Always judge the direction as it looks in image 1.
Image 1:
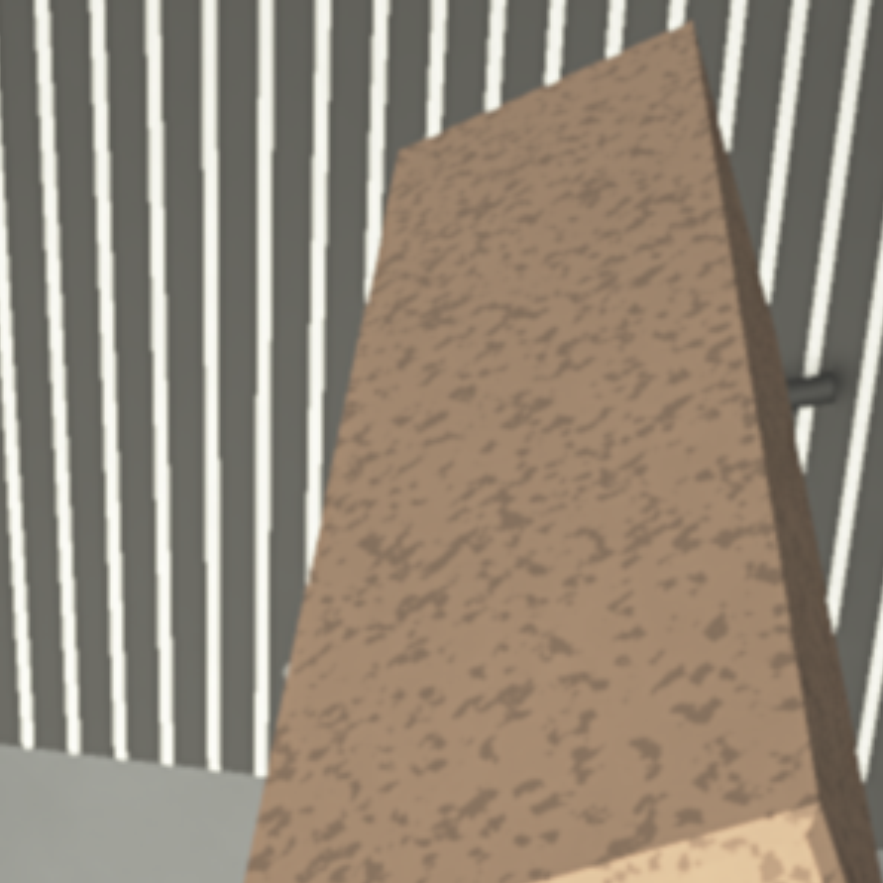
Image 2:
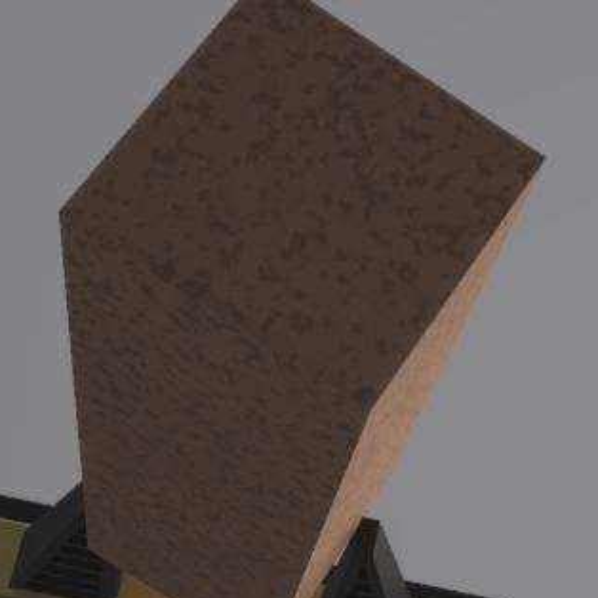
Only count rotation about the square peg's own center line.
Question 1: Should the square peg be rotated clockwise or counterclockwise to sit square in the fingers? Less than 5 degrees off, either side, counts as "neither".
Clockwise
